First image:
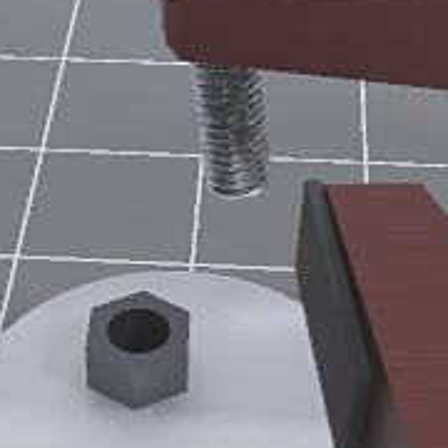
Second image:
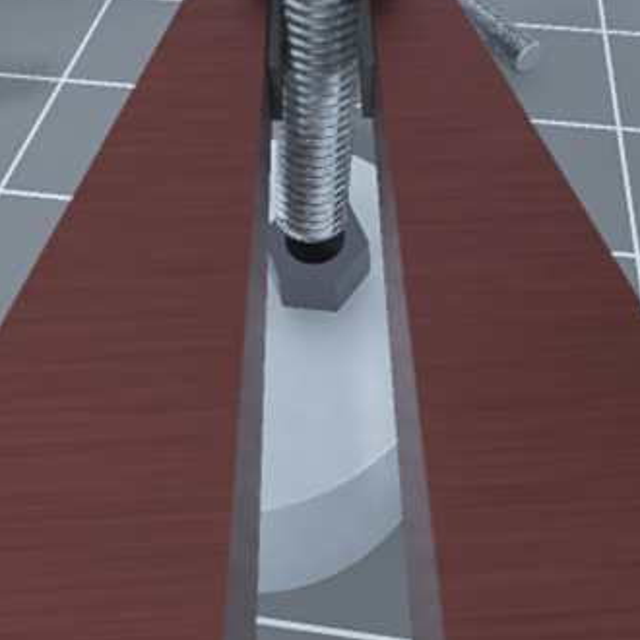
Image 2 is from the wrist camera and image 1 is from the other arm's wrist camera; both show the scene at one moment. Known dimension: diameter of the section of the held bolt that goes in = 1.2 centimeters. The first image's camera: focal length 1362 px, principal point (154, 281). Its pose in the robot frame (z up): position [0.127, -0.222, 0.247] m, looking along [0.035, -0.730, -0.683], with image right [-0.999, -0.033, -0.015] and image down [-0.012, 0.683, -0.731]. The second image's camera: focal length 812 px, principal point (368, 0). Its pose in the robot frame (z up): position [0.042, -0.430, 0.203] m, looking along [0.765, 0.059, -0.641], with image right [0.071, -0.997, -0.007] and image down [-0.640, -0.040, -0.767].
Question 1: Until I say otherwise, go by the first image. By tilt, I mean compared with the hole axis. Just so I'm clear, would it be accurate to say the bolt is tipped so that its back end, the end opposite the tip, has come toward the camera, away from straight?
No
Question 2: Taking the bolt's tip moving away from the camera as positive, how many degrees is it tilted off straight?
-4°
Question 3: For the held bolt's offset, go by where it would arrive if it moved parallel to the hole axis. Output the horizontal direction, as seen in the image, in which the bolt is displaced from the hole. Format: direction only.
right
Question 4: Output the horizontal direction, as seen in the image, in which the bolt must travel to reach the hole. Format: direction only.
left
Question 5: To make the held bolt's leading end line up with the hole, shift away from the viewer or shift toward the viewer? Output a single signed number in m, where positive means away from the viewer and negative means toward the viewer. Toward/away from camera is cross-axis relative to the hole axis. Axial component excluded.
-0.003
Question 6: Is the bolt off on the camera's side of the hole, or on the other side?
the other side
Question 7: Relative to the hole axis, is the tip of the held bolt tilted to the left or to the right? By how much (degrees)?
7 degrees right
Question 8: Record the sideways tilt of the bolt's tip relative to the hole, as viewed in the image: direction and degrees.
Right, 7°
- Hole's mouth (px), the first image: (138, 330)
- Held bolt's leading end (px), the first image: (238, 182)
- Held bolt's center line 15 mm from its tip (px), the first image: (229, 111)
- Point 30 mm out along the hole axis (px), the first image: (134, 213)
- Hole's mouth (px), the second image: (315, 237)
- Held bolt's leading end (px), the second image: (311, 214)
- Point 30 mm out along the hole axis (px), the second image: (307, 143)
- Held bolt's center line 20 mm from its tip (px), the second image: (315, 121)
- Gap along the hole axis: 0.035 m
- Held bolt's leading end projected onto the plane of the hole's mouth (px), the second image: (321, 324)
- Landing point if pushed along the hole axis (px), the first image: (233, 319)
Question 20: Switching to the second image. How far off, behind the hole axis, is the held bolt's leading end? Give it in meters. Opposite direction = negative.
-0.019
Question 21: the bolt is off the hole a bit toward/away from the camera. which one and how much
toward, 19 mm
